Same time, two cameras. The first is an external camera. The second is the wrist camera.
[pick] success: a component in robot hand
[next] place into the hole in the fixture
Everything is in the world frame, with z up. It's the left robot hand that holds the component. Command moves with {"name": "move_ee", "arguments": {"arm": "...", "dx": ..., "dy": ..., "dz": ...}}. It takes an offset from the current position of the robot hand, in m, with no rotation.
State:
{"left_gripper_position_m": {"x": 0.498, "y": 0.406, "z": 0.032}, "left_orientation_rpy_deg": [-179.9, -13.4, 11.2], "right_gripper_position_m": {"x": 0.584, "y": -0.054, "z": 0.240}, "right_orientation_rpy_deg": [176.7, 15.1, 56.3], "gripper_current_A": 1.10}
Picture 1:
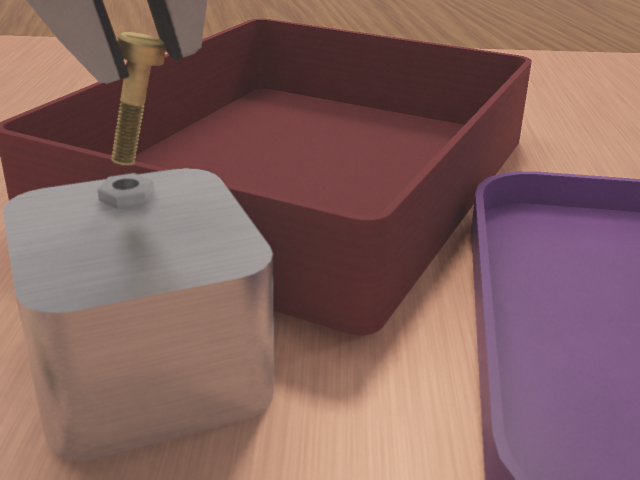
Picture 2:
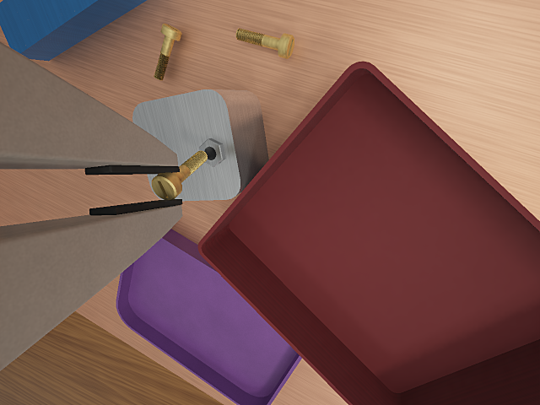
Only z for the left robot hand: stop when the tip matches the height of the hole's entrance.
{"name": "move_ee", "arguments": {"arm": "left", "dx": 0.000, "dy": 0.000, "dz": -0.007}}
